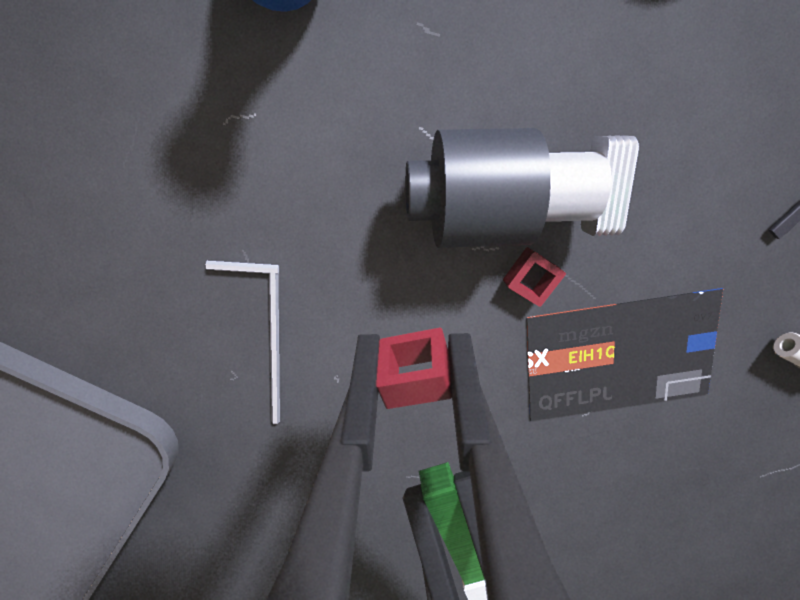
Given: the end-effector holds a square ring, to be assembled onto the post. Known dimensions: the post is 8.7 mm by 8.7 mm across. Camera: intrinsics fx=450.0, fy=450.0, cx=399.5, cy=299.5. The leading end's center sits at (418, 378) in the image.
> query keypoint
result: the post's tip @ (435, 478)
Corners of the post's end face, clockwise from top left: (420, 470), (445, 463), (451, 486), (424, 494)
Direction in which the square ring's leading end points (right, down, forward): [0.26, 0.77, 0.58]
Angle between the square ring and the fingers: 85°

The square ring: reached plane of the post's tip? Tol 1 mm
No
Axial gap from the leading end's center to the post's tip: 25.7 mm
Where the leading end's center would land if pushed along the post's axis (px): (442, 440)
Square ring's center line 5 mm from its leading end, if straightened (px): (413, 365)

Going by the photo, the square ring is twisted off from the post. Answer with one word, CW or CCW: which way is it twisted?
CW

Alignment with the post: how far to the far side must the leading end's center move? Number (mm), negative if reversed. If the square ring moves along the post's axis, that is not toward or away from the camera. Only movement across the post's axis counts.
-10.8
